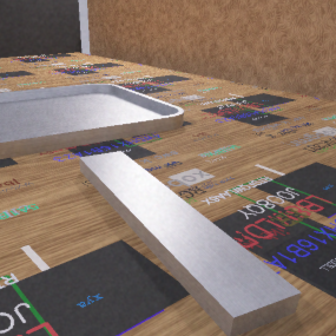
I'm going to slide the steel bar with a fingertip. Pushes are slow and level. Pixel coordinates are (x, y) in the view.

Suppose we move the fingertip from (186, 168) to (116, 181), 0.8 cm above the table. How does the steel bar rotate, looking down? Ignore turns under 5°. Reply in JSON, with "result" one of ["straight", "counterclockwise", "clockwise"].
{"result": "counterclockwise"}
